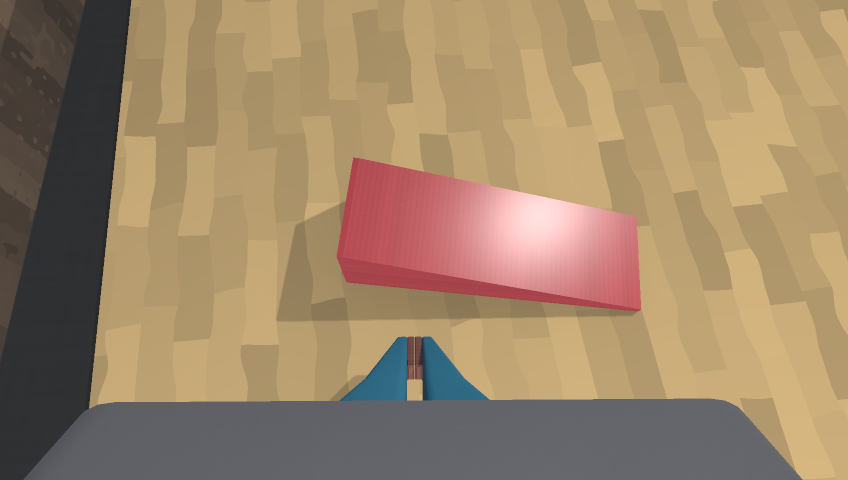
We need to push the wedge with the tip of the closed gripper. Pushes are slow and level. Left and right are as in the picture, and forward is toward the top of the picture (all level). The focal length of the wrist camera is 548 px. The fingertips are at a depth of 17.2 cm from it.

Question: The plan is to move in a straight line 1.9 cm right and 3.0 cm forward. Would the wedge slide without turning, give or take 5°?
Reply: No.
